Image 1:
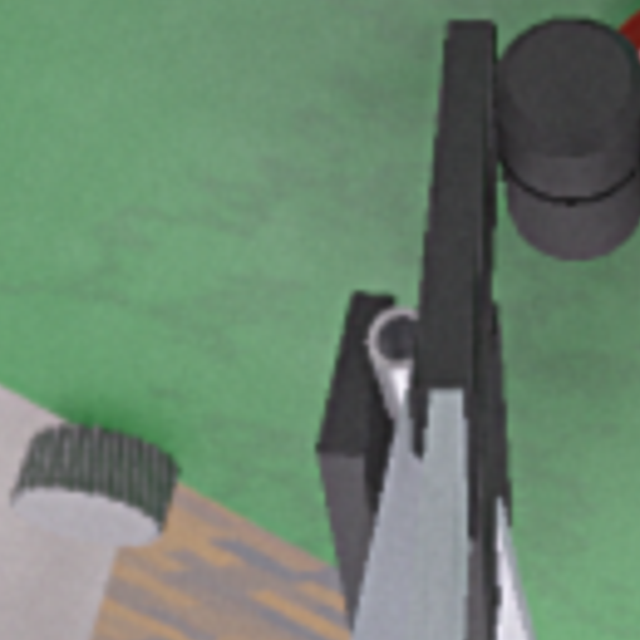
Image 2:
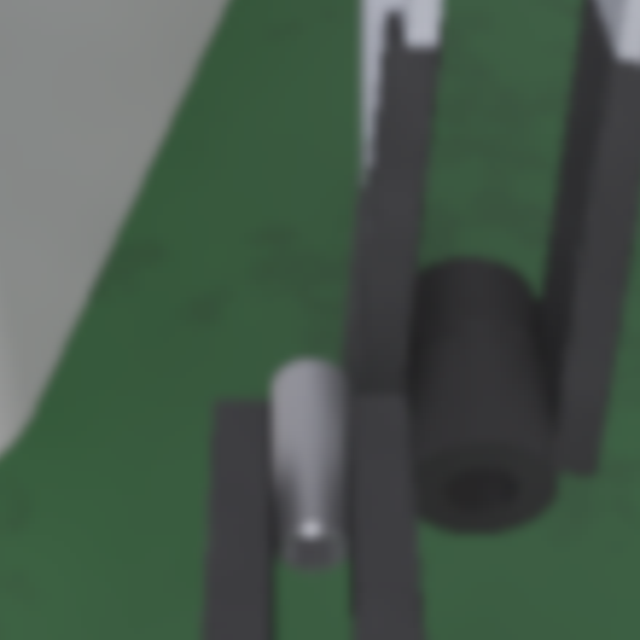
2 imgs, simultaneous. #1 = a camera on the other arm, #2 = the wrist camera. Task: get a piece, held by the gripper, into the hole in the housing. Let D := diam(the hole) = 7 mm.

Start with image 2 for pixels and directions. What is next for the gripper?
Move the piece 14.7 mm right and 16.8 mm farther from the camera. Then push it straight in.
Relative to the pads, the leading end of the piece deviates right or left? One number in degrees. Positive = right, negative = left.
0
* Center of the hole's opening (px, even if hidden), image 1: (576, 192)
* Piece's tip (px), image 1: (399, 338)
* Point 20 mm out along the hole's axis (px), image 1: (582, 272)
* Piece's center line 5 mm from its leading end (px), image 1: (405, 357)
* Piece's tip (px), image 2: (310, 383)
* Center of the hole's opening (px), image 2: (481, 490)
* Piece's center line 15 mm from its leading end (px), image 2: (312, 529)
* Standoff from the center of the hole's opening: 0.1 mm
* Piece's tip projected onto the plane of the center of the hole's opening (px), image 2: (310, 382)
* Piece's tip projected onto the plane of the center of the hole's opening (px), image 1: (399, 338)
